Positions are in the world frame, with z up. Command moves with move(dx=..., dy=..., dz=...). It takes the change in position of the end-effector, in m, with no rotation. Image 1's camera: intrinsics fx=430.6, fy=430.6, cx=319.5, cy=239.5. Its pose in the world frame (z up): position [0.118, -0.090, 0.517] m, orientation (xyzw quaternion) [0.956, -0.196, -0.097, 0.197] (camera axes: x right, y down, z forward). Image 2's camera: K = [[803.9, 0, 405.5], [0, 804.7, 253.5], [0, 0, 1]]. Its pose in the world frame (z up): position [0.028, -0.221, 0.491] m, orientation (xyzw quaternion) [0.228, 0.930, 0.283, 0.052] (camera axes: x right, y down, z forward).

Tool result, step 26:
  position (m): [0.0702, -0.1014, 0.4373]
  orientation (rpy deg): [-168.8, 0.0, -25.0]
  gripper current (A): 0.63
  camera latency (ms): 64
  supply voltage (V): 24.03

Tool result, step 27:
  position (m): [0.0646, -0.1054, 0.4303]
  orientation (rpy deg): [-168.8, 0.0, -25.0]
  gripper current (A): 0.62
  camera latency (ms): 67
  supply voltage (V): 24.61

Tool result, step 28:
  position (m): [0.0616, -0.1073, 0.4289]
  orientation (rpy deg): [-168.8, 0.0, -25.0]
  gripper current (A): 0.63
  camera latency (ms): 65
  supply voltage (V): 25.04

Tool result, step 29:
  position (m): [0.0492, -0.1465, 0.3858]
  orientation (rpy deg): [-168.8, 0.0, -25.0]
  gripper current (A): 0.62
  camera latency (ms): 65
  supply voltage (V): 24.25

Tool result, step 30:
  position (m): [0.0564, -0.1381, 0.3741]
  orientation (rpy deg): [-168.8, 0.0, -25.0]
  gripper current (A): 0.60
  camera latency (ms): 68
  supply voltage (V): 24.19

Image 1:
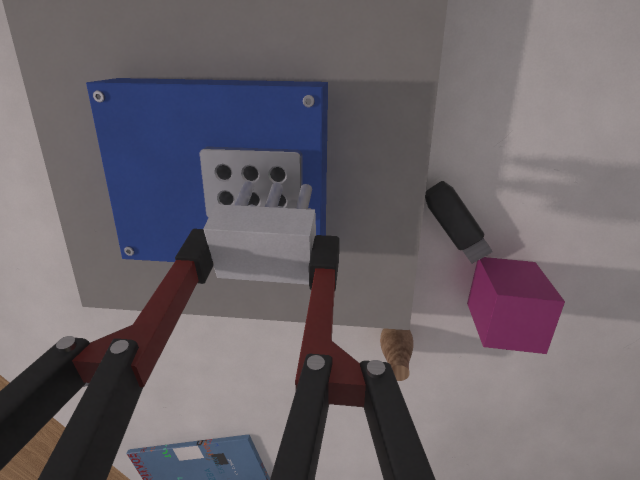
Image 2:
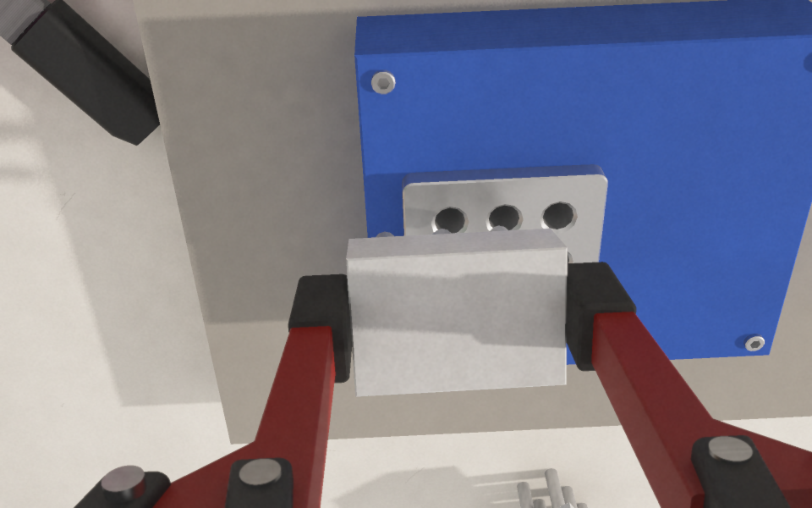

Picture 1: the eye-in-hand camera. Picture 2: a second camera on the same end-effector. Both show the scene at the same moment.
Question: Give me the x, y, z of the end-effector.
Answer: [0.0564, -0.1381, 0.3741]
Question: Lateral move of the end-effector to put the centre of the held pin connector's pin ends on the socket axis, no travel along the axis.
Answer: move(dx=-0.0124, dy=0.0073, dz=0.0000)
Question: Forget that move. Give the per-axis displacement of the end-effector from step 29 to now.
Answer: [0.0072, 0.0084, -0.0117]
